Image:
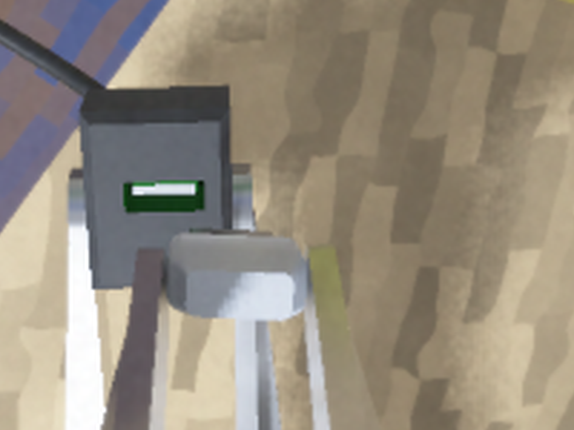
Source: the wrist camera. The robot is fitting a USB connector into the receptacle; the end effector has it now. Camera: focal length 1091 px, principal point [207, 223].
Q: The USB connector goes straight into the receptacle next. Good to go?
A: Not yet. Tilt the USB connector's back end 10 deg farther from the camera, pivoting on its leading end. Roll it 4 deg counterclockwise, as seen from its back end. Move the USB connector 10.0 mm left and 3.0 mm closer to the camera. Then slide it straight in.

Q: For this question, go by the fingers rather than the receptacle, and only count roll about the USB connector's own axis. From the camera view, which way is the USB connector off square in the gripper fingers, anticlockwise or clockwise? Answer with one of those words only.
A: clockwise

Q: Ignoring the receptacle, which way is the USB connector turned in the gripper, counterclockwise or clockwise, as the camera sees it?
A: It's turned clockwise in the gripper.

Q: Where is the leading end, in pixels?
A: [229, 244]

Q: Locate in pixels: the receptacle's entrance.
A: [164, 196]

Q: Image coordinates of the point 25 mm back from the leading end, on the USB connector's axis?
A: [238, 286]

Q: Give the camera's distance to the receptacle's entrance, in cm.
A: 16.7 cm

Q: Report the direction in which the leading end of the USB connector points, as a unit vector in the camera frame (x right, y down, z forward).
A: [-0.02, -0.19, 0.98]

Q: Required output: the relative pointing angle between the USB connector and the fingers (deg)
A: 24 deg

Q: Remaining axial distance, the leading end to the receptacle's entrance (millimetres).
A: 11.1 mm

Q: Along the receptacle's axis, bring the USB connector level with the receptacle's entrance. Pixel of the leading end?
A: [228, 217]
